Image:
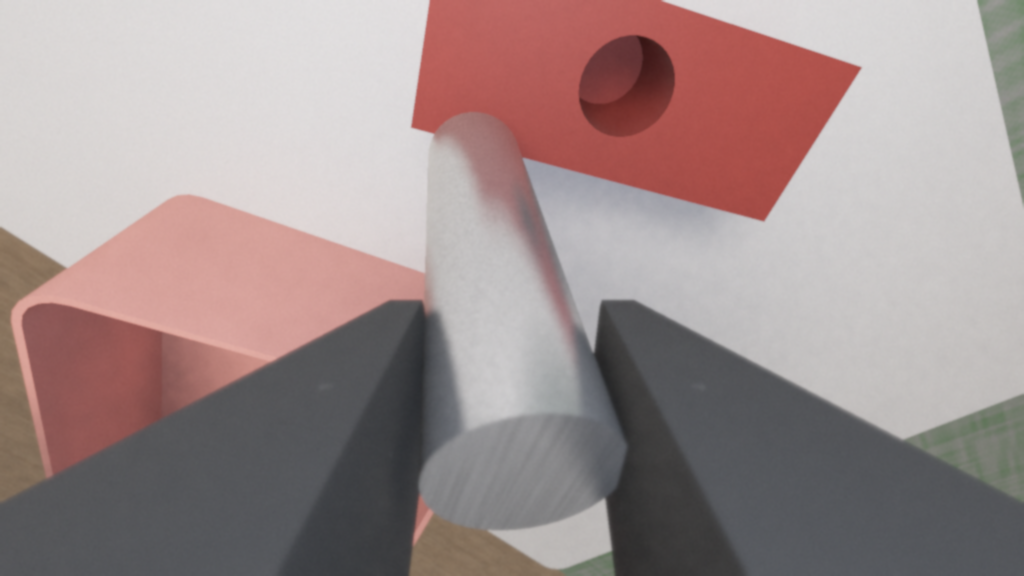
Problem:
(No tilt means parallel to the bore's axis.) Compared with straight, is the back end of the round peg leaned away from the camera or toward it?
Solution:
Away from the camera
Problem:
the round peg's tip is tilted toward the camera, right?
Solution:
yes
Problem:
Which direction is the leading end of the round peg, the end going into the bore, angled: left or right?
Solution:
left
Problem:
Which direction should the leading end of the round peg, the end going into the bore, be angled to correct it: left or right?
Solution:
right
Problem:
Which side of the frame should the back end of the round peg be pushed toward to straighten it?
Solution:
Left
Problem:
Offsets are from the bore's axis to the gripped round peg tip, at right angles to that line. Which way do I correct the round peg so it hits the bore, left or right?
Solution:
right
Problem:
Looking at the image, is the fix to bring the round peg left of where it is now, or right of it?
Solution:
The fix is to bring it right.
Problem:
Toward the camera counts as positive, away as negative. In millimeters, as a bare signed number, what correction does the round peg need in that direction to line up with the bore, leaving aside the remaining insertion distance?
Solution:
6
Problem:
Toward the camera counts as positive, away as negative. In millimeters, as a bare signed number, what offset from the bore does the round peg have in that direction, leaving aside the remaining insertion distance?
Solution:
-6
